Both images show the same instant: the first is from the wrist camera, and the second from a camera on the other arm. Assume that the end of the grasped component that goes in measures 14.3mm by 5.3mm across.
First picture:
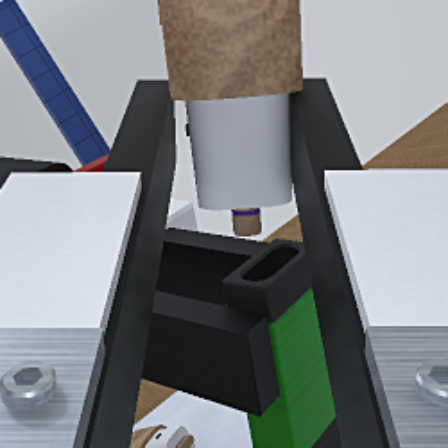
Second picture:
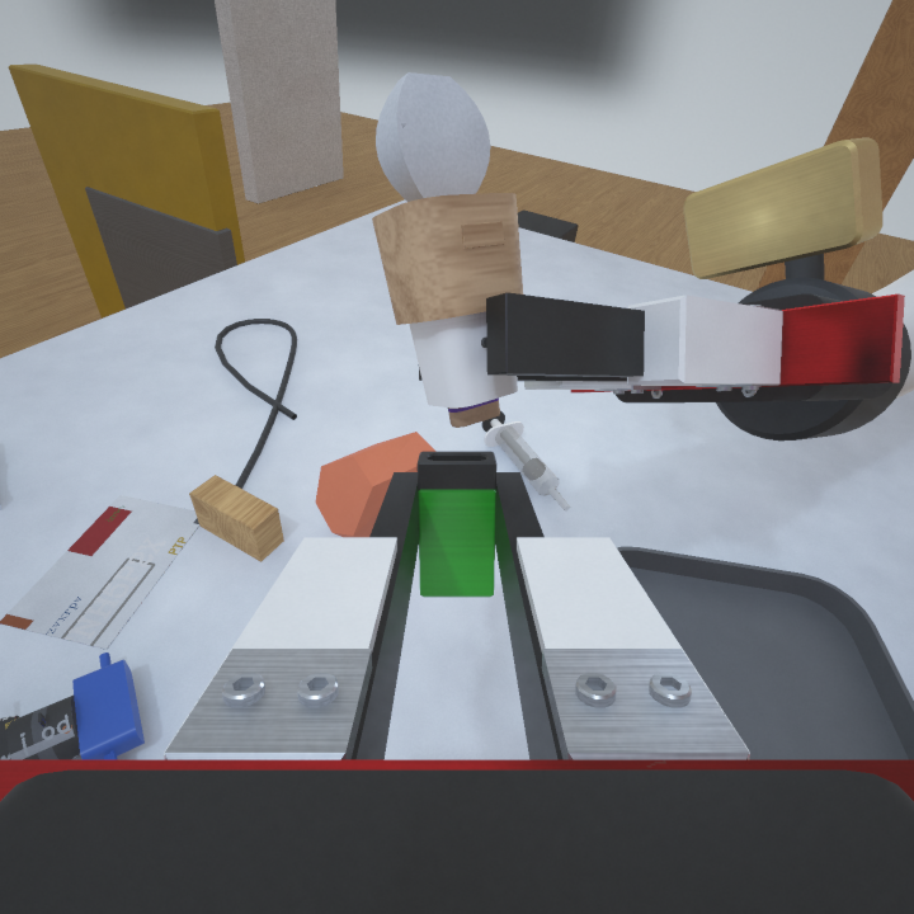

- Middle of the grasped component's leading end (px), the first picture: (247, 226)
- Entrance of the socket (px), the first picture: (270, 261)
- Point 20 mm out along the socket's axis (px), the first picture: (254, 166)
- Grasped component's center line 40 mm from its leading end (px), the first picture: (231, 17)
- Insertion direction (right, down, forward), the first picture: [0.17, 0.97, 0.19]
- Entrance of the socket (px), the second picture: (457, 456)
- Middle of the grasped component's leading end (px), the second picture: (476, 420)
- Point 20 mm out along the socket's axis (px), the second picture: (457, 379)
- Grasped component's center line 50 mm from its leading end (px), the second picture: (443, 207)
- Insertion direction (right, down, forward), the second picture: [0.00, 0.96, 0.28]
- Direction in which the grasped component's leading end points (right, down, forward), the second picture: [0.16, 0.95, 0.28]
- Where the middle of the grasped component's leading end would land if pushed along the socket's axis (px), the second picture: (475, 457)
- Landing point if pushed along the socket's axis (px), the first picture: (255, 272)
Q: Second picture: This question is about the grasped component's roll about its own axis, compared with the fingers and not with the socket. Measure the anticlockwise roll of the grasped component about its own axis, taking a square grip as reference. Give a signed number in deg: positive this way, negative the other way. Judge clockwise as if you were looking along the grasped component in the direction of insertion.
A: -1
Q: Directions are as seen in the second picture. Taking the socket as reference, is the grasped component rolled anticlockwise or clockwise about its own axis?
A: Anticlockwise
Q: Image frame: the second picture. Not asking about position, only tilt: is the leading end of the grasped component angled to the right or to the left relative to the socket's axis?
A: Right
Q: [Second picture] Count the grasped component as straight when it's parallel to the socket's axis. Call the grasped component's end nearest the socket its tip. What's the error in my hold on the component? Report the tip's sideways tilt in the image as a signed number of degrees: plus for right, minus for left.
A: 9°
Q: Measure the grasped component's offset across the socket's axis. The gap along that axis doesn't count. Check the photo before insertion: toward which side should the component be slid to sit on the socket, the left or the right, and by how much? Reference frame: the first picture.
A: The right, 3.3 mm
